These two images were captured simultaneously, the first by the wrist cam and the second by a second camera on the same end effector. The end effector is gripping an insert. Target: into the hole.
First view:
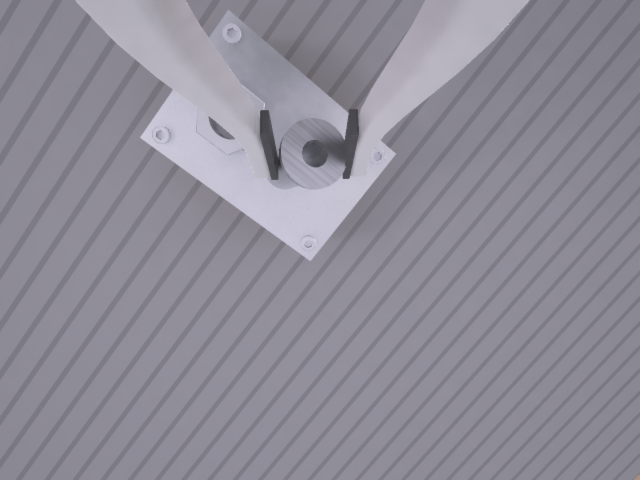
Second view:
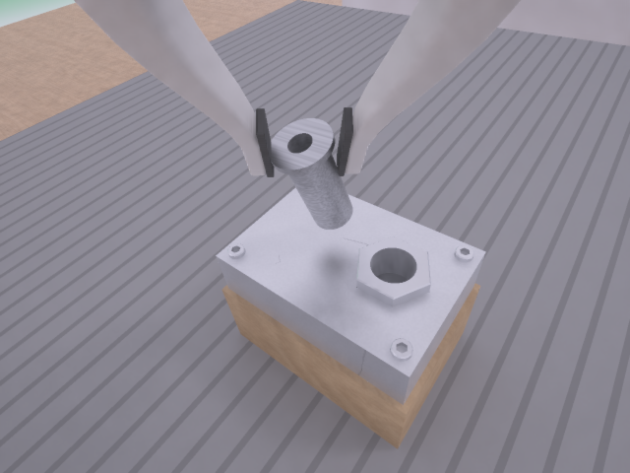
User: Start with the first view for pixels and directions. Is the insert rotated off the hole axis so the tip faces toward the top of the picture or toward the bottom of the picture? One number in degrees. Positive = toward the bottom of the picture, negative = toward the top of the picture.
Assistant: 11

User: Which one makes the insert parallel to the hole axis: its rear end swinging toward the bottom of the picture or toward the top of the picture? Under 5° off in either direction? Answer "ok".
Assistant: down

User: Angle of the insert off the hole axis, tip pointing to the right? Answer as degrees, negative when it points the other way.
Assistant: -13

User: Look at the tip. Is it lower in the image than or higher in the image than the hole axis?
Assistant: lower

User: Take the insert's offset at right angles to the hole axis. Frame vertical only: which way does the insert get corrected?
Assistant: Toward the top

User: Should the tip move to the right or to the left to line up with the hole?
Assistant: left

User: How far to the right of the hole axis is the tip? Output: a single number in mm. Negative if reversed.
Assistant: 18.3

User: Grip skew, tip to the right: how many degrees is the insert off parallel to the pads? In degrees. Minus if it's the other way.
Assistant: -18
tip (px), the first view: (284, 169)
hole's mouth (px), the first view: (230, 117)
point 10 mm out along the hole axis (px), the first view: (226, 115)
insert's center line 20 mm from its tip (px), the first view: (300, 161)
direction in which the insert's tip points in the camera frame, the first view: [-0.33, -0.05, 0.94]
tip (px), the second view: (333, 212)
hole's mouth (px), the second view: (393, 264)
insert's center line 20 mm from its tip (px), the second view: (315, 175)
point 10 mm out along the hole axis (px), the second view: (395, 243)
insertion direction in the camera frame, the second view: [0.08, 0.69, 0.72]
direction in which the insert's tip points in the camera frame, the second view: [0.30, 0.51, 0.81]
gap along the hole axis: 8.6 mm
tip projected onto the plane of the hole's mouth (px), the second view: (334, 230)
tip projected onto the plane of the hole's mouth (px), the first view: (283, 167)

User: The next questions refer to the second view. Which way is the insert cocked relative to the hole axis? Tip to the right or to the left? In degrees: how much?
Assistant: 12° right
